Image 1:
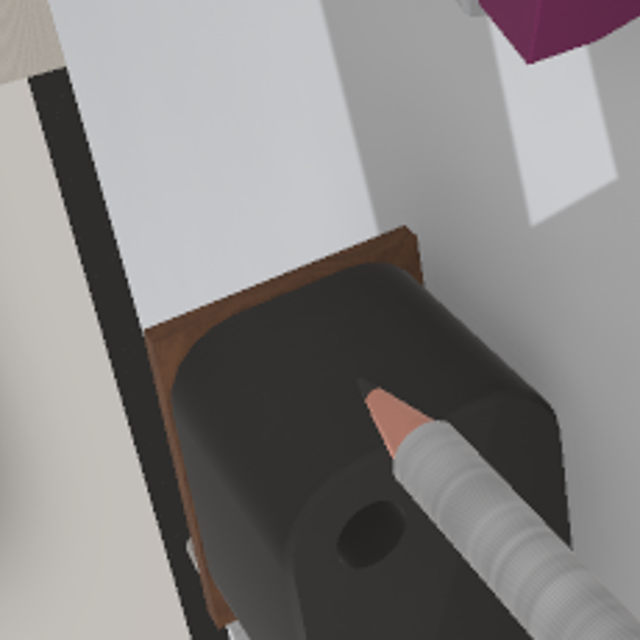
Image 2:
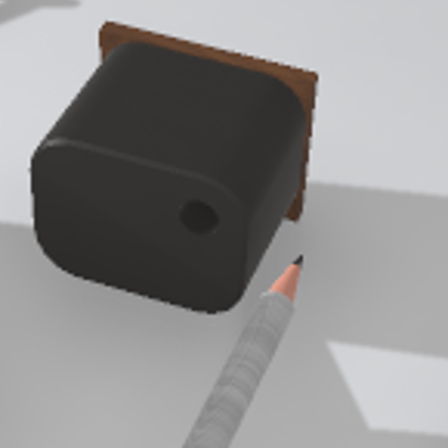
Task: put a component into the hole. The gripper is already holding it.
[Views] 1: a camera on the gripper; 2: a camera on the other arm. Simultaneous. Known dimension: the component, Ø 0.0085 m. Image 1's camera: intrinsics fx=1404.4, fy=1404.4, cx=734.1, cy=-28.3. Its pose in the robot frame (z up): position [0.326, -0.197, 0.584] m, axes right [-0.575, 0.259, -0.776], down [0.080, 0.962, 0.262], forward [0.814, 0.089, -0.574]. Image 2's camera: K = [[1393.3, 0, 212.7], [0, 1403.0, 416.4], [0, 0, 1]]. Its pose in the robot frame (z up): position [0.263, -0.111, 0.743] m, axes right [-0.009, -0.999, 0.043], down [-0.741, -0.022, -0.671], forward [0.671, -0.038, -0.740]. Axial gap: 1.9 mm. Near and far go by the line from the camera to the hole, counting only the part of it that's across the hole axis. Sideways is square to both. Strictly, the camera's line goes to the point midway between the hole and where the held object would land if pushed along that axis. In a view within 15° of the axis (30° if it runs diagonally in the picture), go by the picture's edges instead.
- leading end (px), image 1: (360, 380)
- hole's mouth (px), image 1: (371, 534)
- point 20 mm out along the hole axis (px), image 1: (442, 624)
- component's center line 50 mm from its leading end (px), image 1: (573, 616)
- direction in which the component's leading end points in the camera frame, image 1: [-0.63, -0.27, 0.73]
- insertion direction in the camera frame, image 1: [-0.63, -0.27, 0.73]
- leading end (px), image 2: (301, 256)
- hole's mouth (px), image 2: (198, 218)
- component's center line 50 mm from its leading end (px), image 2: (226, 405)
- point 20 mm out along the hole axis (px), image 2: (167, 271)
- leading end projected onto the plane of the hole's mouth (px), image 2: (303, 251)
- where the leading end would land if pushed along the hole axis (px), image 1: (353, 373)

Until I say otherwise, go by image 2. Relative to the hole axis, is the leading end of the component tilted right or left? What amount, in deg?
0°
